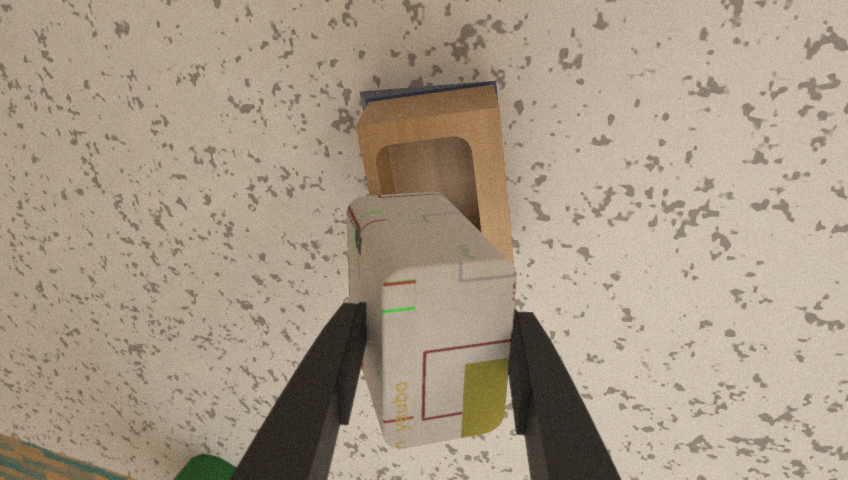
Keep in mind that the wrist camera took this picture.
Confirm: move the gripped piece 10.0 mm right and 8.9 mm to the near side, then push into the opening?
Not yet. Swing the gripped piece's tail end 18° left and 6° to the far side, pivoting on its leading end. Twist it 10° counterclockwise, as seen from its tail end. Then make that move, and guide it straight in.

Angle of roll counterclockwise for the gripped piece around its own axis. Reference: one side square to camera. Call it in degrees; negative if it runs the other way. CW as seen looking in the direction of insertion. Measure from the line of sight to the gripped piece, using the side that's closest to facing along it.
-26

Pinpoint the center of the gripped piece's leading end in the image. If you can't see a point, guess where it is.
[398, 268]

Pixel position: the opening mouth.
[431, 209]

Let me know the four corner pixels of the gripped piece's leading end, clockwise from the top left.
[346, 198], [447, 191], [442, 329], [351, 341]

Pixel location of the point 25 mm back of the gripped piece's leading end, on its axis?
[415, 299]

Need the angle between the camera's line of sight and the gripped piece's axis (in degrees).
28

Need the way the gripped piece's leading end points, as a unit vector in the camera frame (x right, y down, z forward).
[-0.27, -0.37, 0.89]

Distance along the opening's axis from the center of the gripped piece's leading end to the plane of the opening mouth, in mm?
38.2 mm

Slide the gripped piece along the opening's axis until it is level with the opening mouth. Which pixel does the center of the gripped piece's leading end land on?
[405, 225]

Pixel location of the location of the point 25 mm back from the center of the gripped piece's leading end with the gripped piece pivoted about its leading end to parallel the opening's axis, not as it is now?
[391, 305]
